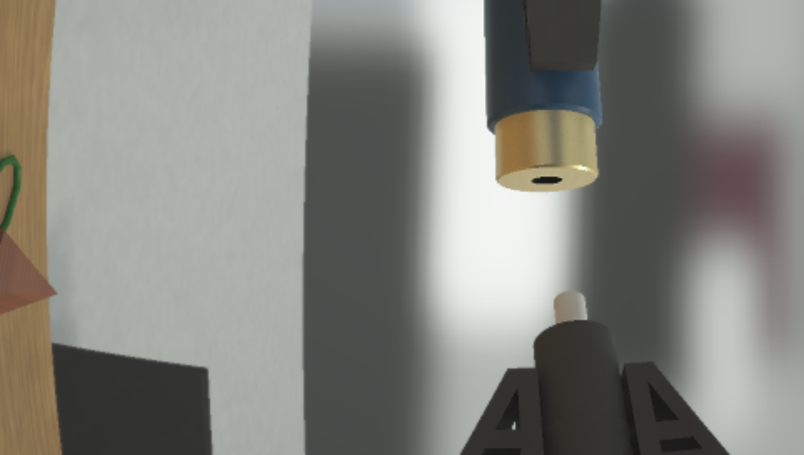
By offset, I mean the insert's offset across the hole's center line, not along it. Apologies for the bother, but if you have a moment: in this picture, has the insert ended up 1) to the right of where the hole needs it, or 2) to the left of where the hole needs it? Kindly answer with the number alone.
1

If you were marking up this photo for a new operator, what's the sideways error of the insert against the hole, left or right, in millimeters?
Right, 3 mm

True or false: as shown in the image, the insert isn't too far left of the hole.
True

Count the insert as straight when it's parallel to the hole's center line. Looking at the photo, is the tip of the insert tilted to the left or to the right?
To the left.

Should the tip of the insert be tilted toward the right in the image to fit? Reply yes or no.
yes

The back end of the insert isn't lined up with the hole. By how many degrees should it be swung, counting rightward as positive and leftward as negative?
-3.1°

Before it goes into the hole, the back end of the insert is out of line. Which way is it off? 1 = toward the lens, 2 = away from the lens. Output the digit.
1
